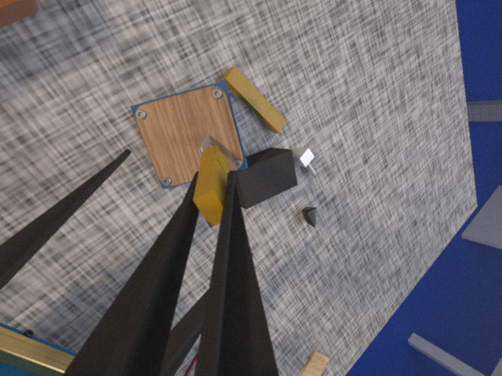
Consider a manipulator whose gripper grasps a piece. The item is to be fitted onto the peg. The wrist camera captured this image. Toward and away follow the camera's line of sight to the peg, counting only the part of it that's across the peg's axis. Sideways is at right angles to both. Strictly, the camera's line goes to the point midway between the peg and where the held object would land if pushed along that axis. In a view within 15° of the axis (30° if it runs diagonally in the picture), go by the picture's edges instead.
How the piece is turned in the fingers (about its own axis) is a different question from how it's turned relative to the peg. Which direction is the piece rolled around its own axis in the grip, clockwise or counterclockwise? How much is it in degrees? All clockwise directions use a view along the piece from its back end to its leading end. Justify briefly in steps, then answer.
Across its leading end, its midline runs from (207, 161) to (221, 154)
Square in the fingers, that would run from (206, 158) to (222, 157)
So it's rolled about 23° counterclockwise
Final answer: 23° counterclockwise

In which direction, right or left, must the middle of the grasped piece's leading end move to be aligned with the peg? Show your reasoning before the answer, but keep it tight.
Leading end at (214, 158), peg at (201, 151)
Gap along the axis ≈ 2.1 mm
Pushed straight on, it lands at (215, 157)
Its miss has a component of 14.9 px right
Scale that way ≈ 1.78 px/mm
Offset = 14.9 / 1.78 = 8.4 mm
Final answer: left

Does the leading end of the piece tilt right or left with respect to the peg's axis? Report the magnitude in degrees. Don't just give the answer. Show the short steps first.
Leading end at (214, 158)
50 mm back along its center line: (212, 192)
If it were straight, that would be at (202, 190)
The difference has a component of 10.4 px right
At about 2.48 px/mm, that's 10.4 / 2.48 = 4.2 mm
Its back end leans asin(4.2 / 50) = 5° that way, so its leading end points left
Final answer: 5° left

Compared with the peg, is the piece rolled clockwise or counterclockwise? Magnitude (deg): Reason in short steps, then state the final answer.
Across its leading end, its midline runs from (207, 161) to (221, 154)
Matched to the peg, that would run from (207, 160) to (222, 156)
So it's rolled about 11° counterclockwise
Final answer: 11° counterclockwise
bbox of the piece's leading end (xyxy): [201, 144, 227, 171]
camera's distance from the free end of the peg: 16.8 cm
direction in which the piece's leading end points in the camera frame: [-0.10, -0.38, 0.92]
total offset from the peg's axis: 8.4 mm
